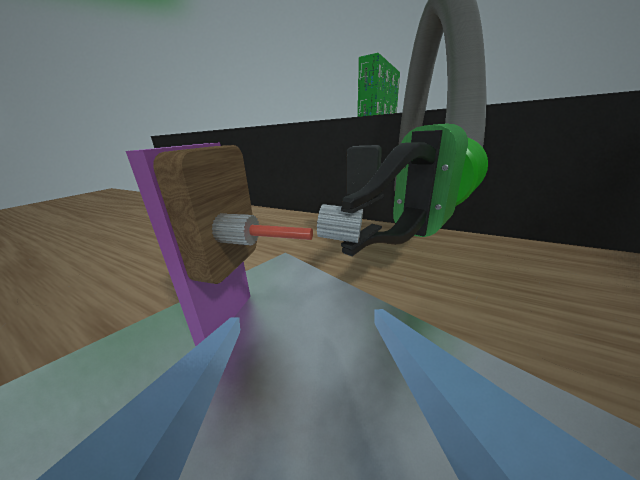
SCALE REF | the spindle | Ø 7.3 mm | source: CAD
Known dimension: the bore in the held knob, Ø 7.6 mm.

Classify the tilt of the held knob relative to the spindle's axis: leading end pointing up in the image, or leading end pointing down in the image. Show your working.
Leading end at (321, 220)
20 mm back along its center line: (353, 225)
If it were straight, that would be at (354, 222)
The difference has a component of 2.9 px down in the image
At about 1.7 px/mm, that's 2.9 / 1.7 = 1.7 mm
Its back end leans asin(1.7 / 20) = 5° that way, so its leading end points up in the image
Final answer: Up
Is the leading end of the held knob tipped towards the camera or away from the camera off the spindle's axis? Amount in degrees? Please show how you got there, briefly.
If it were straight, the held knob would be seen about 76° from end-on
It's seen about 78° from end-on
Its back end leans 78 - 76 = 2° away from the camera, so its leading end points towards the camera
Final answer: 2° towards
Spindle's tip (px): (311, 234)
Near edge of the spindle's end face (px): (309, 234)
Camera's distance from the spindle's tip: 14.1 cm
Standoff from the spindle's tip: 4.9 mm
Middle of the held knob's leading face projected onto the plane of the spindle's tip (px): (313, 220)
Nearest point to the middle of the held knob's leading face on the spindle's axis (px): (319, 234)
